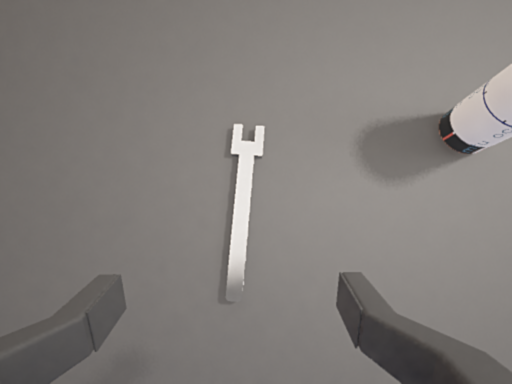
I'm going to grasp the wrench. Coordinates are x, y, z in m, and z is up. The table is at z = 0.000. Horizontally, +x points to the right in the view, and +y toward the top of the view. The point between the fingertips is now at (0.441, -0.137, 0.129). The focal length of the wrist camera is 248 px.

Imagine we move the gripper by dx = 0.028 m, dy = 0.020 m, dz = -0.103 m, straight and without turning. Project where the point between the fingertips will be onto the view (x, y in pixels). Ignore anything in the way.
(274, 249)

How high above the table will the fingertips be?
0.026 m

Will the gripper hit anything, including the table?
No.
